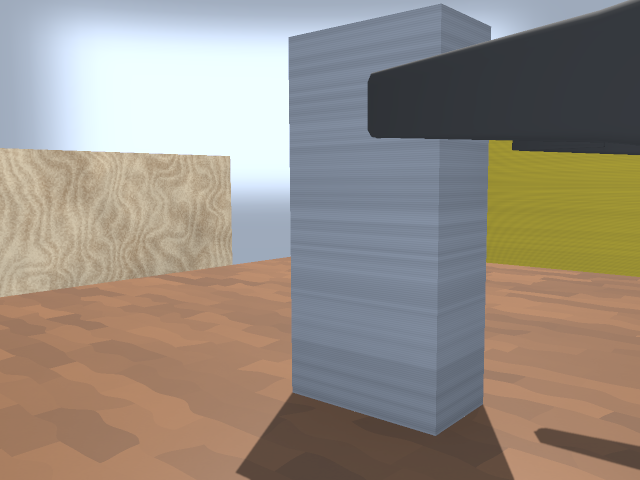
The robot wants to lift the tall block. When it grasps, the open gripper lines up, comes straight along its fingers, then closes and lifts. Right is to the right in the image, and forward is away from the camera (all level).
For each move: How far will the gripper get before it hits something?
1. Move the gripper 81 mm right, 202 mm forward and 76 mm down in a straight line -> About 34 mm
